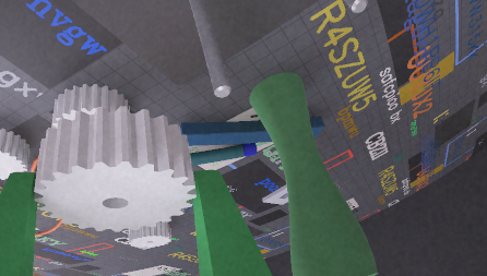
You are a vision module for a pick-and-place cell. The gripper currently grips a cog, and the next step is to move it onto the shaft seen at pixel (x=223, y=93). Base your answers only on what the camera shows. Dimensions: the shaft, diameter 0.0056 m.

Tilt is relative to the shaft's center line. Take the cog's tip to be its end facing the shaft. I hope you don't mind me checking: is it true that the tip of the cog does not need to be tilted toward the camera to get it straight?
No

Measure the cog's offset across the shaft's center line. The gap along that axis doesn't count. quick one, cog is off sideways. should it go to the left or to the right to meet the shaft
to the right

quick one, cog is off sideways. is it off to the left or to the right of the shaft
to the left

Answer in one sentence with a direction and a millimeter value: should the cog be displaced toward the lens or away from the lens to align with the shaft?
It should be displaced 11 mm toward the lens.
